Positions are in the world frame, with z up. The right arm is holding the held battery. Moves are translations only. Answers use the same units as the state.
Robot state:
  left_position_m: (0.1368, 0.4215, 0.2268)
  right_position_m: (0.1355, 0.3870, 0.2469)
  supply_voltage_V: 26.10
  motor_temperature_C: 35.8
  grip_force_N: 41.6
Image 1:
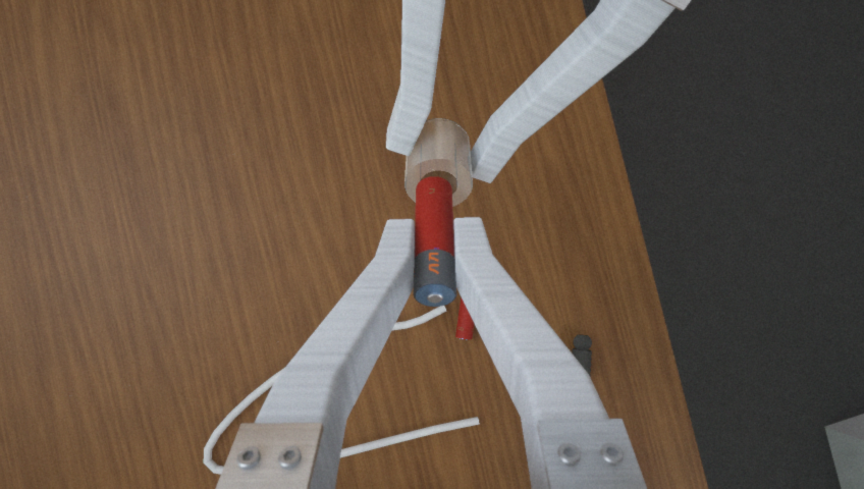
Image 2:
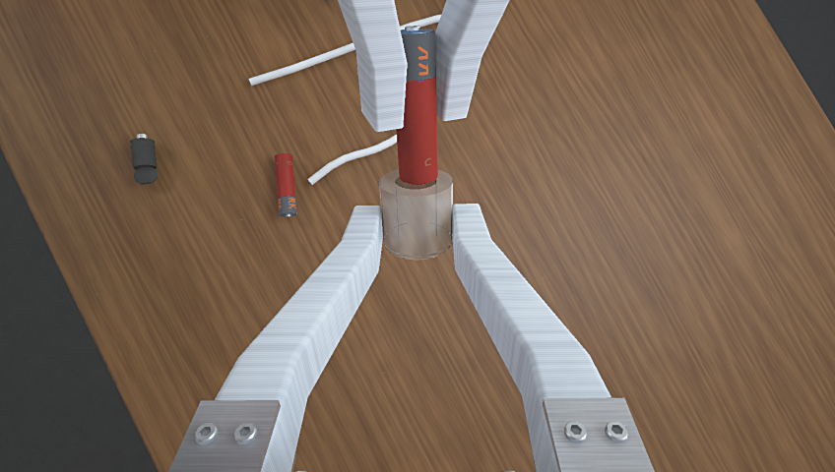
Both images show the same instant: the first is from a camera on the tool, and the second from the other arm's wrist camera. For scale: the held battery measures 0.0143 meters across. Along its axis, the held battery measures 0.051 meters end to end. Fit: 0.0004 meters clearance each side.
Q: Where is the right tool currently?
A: (0.1355, 0.3870, 0.2469)

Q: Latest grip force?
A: 41.6 N
